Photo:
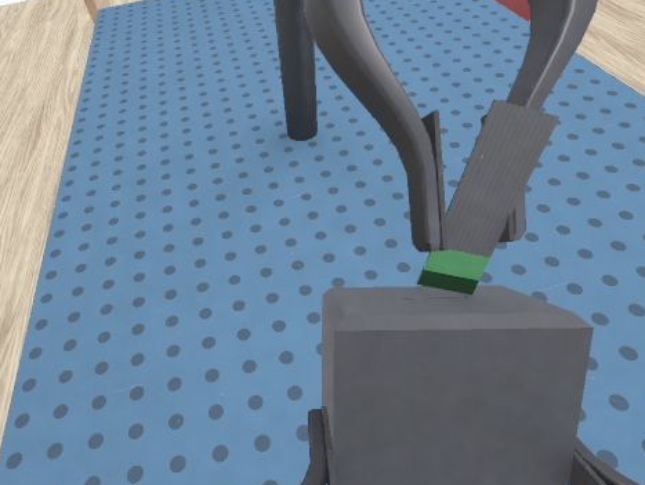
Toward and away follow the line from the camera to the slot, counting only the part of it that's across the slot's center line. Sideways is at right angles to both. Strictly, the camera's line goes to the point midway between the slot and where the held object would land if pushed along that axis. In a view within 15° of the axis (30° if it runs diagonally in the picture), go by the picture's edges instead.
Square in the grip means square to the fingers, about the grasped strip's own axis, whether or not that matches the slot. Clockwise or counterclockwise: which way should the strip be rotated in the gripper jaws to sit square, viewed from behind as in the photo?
Counterclockwise
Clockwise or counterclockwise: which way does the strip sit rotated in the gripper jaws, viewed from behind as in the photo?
Clockwise
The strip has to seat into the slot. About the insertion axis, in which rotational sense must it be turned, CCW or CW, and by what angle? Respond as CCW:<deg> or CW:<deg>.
CW:6
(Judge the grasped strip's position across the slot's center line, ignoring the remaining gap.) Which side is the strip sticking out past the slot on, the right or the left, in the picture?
right
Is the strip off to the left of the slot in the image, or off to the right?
It's off to the right.
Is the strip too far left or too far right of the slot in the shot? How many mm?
Right, 2.2 mm
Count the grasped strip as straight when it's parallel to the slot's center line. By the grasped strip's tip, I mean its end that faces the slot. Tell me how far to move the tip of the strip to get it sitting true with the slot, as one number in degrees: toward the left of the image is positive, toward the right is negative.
-18°
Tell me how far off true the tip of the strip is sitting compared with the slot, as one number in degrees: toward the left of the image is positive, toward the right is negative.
18°
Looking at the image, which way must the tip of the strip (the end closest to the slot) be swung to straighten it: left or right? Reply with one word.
right
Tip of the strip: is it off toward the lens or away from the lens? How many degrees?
Away from the lens, 8°
